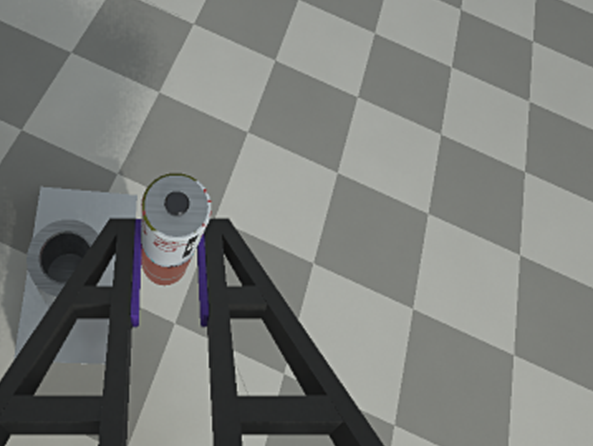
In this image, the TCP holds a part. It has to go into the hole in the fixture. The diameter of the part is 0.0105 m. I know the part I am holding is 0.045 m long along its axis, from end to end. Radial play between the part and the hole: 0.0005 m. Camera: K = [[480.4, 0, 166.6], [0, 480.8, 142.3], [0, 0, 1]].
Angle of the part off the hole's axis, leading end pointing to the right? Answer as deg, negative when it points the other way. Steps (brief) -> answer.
Leading end at (164, 262)
30 mm back along its center line: (171, 229)
If it were straight, that would be at (191, 229)
The difference has a component of 19.6 px to the left
At about 5.62 px/mm, that's 19.6 / 5.62 = 3.5 mm
Its top leans asin(3.5 / 30) = 7° that way, so its leading end points to the right
Final answer: 7
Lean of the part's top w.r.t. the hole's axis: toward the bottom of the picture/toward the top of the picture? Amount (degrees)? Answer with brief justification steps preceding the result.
Leading end at (164, 262)
30 mm back along its center line: (171, 229)
If it were straight, that would be at (191, 229)
The difference has a component of 0.1 px toward the top of the picture
At about 5.63 px/mm, that's 0.1 / 5.63 = 0.0 mm
Its top leans asin(0.0 / 30) = 0° that way
Final answer: 0°
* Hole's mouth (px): (66, 257)
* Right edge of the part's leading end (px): (186, 262)
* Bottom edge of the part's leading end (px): (164, 284)
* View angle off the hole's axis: 11°
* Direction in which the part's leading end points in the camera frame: [-0.05, 0.42, 0.91]
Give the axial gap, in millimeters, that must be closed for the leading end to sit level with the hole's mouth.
Hard to tell when looking along the axis: roughly 0 to 9 mm. A look from the side would help.
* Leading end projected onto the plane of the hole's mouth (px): (162, 264)
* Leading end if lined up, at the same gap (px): (66, 254)
